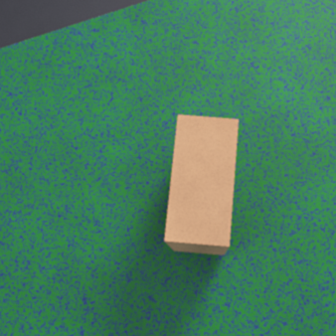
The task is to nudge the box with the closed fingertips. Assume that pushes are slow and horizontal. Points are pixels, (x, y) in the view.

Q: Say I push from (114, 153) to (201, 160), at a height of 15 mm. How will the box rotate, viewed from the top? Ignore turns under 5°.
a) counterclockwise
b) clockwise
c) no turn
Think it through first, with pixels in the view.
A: In the view, it goes mostly right.
The center of mass is at (203, 191). Projected to the push's height, it's at (203, 196).
The push's line passes above the center of mass.
Pushing right, above the center of mass, turns it clockwise.
Answer: b
